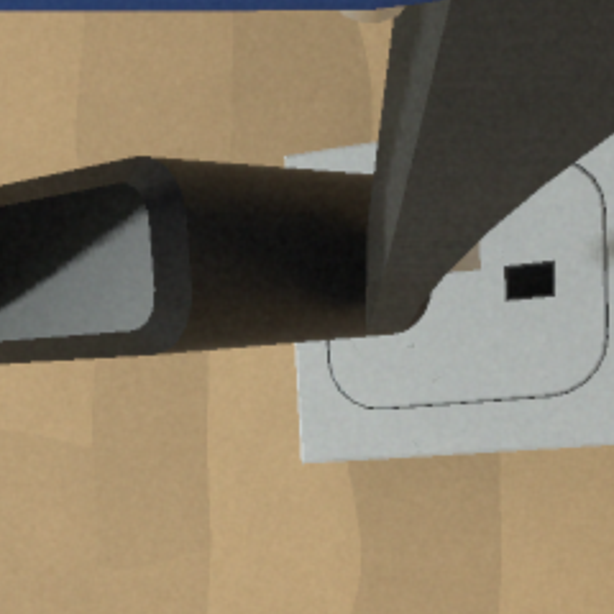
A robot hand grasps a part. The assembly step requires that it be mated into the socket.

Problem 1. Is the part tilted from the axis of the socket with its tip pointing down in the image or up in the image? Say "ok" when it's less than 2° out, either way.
up

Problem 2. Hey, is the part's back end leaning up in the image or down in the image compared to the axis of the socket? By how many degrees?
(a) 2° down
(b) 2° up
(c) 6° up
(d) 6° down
d

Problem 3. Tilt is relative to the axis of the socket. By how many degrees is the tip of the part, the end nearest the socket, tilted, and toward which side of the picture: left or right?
21° to the right

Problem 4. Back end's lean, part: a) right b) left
b

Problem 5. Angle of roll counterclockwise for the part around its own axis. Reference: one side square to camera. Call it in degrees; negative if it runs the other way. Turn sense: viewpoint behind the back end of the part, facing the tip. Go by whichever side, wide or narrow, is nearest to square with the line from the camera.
4

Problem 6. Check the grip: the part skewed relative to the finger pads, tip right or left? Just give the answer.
right

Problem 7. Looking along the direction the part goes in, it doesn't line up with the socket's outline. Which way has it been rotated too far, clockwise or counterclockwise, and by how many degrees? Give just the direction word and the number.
clockwise 3

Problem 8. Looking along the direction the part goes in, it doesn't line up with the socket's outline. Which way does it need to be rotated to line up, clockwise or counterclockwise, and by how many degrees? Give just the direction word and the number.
counterclockwise 3

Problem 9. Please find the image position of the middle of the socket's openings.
[460, 288]

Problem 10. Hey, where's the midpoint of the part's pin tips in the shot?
[392, 264]

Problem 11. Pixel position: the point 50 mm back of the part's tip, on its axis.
[134, 267]

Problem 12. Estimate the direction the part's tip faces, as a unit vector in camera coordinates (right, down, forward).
[0.66, -0.22, 0.72]

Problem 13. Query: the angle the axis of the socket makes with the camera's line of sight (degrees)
13°

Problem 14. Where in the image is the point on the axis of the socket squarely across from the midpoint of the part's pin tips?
[419, 265]

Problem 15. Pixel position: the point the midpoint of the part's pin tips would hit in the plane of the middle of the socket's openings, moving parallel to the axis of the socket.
[437, 287]
